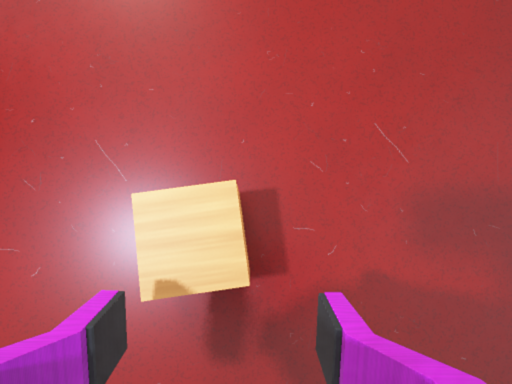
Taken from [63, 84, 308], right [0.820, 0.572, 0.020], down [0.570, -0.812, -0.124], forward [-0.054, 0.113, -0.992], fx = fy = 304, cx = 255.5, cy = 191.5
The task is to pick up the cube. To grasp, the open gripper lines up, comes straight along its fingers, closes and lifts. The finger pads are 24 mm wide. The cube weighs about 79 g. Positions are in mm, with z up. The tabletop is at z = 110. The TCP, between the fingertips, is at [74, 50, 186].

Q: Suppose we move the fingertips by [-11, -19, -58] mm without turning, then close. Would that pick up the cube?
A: No

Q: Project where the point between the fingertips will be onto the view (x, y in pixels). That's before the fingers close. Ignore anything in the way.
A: [196, 308]

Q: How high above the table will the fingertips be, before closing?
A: 18 mm
